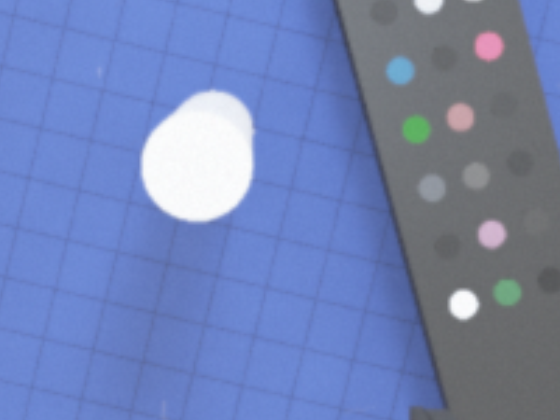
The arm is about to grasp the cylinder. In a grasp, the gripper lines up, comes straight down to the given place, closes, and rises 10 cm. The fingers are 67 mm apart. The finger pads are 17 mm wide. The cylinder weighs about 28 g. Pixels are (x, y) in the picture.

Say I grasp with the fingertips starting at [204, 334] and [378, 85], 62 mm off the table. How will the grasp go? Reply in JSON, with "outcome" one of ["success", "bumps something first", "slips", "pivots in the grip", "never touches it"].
{"outcome": "never touches it"}
